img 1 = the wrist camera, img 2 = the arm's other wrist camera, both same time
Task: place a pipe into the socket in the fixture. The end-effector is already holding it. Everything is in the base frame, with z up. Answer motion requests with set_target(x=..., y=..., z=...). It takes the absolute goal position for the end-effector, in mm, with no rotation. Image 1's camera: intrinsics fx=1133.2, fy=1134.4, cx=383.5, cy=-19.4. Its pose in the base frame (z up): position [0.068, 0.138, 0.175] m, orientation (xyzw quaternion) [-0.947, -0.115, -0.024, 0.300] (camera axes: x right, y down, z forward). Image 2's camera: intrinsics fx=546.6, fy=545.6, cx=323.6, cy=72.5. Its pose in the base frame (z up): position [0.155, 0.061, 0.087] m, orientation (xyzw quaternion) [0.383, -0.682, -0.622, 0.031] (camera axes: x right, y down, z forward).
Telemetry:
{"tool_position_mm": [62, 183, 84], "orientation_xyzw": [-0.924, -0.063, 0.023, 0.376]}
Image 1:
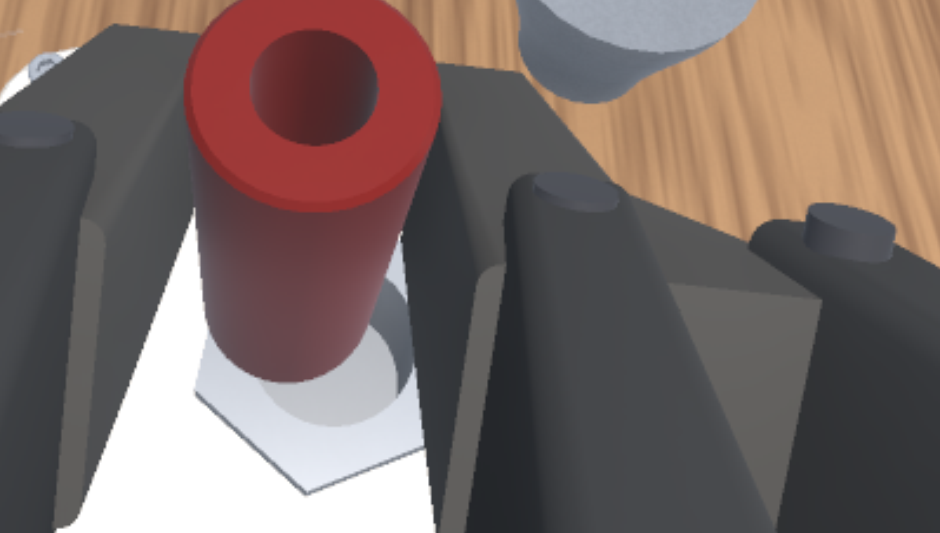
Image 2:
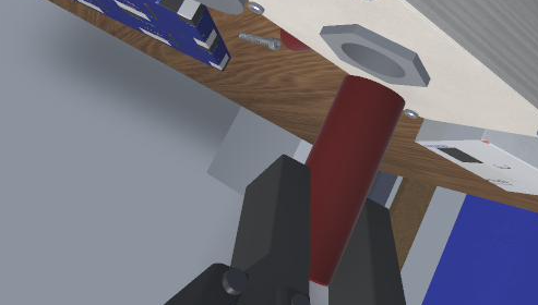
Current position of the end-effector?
[62, 183, 84]
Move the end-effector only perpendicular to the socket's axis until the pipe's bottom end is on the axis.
set_target(x=68, y=182, z=84)
